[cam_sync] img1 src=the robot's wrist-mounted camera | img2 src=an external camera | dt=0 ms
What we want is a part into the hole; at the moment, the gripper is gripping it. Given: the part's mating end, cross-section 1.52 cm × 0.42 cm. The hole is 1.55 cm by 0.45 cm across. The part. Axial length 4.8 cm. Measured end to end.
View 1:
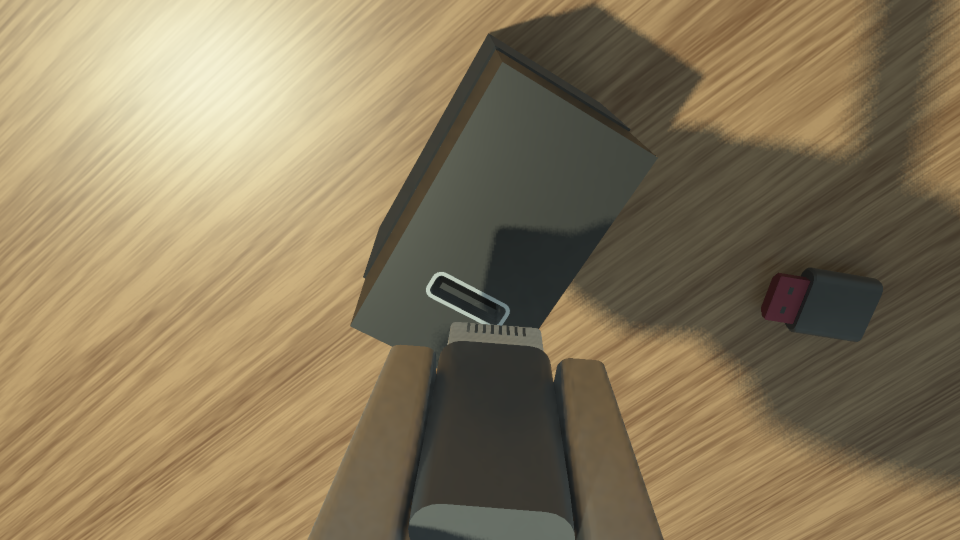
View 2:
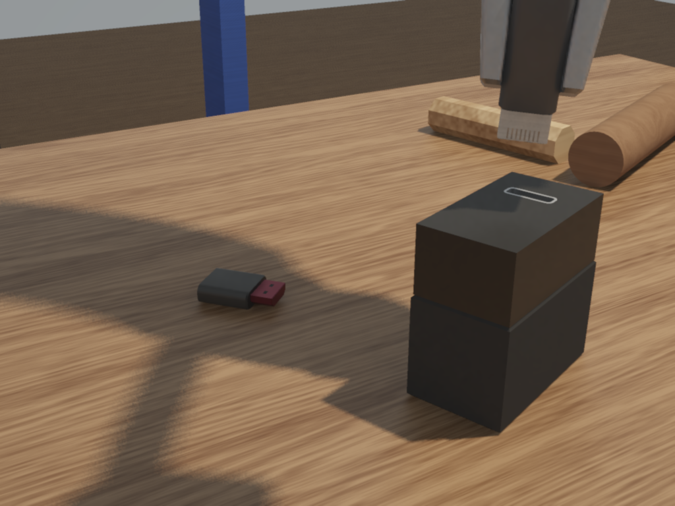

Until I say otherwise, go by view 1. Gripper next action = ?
Tilt the part's tail end 3° to the right and 4° away from the viewer, pivoting on its tip. Twist it 26° clockwise, as seen from its tail end. Shift the part 4.5 mm to the left and 2.3 mm away from the viewer. Then guide it straight in.
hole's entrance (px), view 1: [468, 300]
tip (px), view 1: [495, 335]
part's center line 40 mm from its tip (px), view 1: [492, 485]
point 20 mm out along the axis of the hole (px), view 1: [469, 352]
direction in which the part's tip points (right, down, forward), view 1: [0.03, -0.33, 0.94]
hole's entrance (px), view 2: [530, 195]
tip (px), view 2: [521, 139]
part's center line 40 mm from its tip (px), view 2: [543, 7]
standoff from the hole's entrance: 19.1 mm
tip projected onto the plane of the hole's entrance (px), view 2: [516, 197]
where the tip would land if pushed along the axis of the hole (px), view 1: [490, 288]
